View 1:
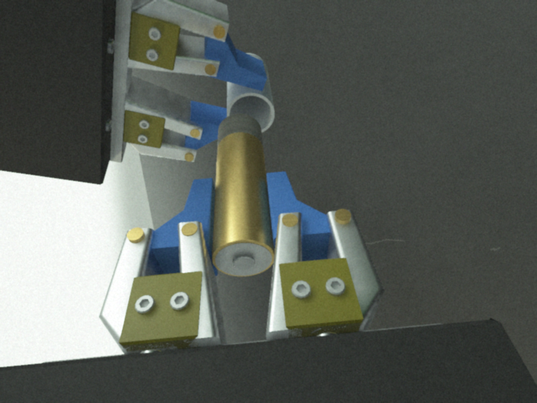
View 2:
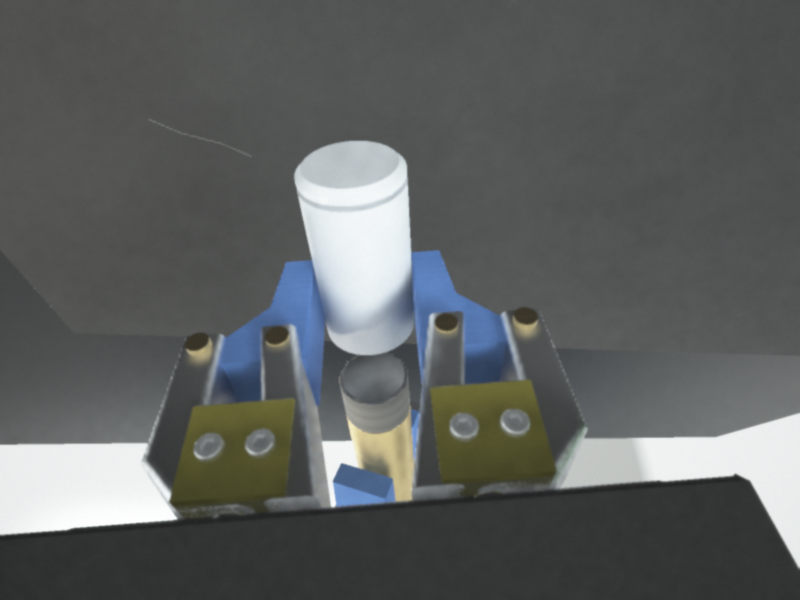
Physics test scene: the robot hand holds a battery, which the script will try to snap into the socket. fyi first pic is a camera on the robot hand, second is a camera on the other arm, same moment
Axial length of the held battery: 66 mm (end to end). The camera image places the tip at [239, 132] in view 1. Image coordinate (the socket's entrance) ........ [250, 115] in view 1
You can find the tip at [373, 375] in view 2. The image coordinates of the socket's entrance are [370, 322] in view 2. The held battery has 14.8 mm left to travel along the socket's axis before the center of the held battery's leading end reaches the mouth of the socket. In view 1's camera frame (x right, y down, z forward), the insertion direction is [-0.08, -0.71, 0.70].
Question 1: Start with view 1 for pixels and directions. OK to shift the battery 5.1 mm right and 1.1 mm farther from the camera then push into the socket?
Yes. It's already straight, so go ahead.
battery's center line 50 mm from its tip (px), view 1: [242, 221]
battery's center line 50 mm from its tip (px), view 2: [387, 469]
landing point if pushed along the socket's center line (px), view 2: [368, 337]
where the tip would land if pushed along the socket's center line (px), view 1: [239, 113]
